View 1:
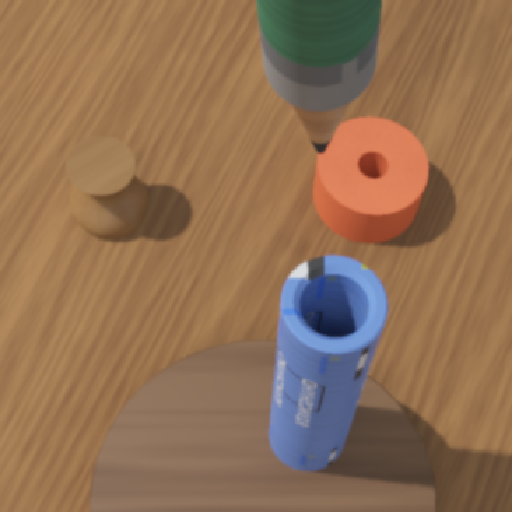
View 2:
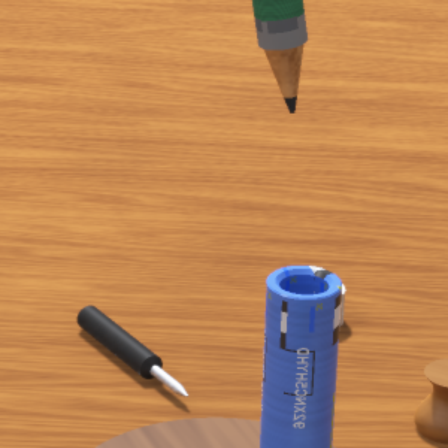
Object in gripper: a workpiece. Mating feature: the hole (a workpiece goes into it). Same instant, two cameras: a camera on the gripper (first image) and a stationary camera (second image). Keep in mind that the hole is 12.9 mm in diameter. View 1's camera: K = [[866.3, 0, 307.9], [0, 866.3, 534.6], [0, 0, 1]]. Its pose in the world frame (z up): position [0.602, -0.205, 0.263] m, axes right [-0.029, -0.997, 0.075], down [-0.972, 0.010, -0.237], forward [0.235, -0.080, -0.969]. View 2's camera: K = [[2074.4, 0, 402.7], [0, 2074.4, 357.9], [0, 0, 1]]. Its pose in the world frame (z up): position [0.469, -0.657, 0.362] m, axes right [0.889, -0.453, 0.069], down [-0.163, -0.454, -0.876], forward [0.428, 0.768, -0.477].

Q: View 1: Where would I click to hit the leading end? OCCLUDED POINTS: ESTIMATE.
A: (320,149)
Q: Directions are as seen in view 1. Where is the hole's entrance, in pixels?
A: (335,302)
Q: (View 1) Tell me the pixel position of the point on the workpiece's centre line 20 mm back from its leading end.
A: (319,49)
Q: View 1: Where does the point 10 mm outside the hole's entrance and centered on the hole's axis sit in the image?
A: (341,273)
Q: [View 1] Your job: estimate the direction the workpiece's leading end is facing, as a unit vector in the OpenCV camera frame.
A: [0.02, 0.10, 1.00]
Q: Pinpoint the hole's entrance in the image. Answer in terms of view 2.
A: (304,281)
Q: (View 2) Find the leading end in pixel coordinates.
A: (292,112)
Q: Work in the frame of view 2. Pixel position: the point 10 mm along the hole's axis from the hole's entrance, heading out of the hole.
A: (306,246)
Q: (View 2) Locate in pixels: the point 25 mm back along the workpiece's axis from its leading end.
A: (279,17)
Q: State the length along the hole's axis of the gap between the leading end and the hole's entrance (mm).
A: 44.6 mm
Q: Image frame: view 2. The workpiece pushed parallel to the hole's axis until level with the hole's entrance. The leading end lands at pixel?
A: (285,272)
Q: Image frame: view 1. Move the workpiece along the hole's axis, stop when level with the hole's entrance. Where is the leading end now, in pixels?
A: (298,314)
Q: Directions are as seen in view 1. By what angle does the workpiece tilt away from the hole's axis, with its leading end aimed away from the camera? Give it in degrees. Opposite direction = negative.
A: 9
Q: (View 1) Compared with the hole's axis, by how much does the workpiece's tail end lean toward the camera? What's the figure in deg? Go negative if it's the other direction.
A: 9
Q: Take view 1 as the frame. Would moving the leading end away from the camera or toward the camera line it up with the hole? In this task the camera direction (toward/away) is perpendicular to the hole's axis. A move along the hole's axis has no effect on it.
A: Away
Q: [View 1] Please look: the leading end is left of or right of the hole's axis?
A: Left
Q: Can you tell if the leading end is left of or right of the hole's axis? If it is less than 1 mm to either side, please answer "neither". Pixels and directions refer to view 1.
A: Left
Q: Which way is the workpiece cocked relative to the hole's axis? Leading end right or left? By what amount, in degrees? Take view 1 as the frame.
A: Right, 4 deg
